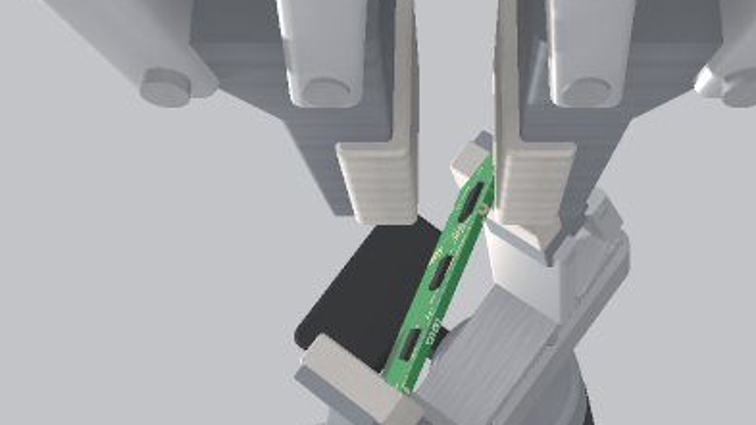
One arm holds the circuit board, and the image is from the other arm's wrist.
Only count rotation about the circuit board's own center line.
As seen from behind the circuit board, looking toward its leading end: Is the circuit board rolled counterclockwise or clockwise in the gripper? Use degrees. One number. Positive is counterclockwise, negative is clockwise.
-14
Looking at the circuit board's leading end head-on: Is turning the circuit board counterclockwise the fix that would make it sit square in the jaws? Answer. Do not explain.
no
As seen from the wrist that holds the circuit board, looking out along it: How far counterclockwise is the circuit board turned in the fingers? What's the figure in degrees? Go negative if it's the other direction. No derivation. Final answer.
-14
